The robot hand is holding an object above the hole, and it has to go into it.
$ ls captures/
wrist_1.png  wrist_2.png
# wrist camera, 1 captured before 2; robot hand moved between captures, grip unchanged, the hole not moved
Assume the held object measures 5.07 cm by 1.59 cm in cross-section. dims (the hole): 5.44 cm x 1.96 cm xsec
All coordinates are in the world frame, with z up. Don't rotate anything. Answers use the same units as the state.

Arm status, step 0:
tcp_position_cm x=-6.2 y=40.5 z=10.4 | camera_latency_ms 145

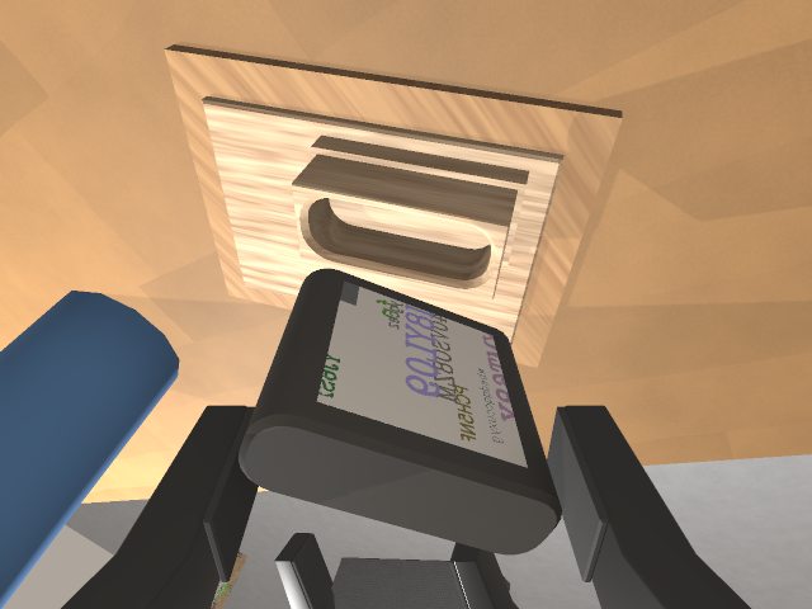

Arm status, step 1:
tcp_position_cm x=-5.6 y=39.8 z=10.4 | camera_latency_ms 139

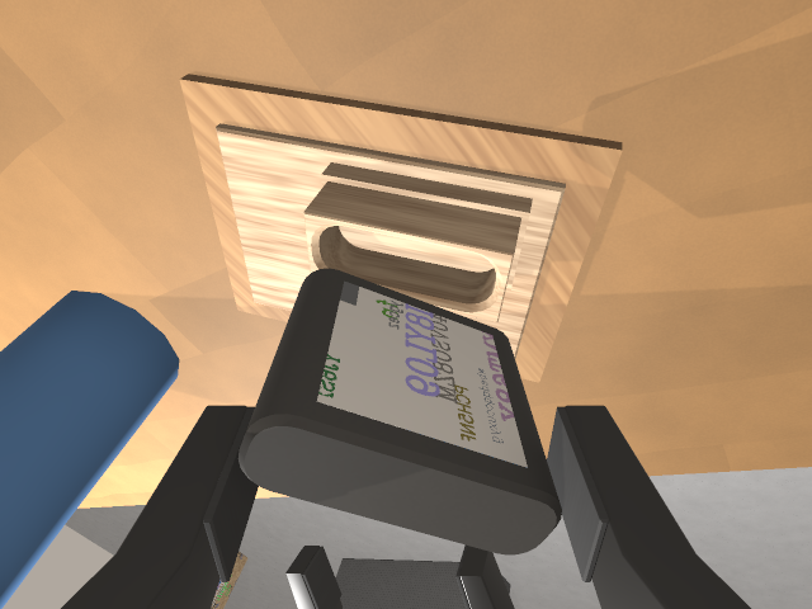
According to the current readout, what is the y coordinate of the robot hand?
39.8
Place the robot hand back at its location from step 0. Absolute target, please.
x=-6.2 y=40.5 z=10.4
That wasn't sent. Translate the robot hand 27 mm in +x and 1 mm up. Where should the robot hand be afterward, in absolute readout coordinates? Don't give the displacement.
x=-2.9 y=39.8 z=10.5
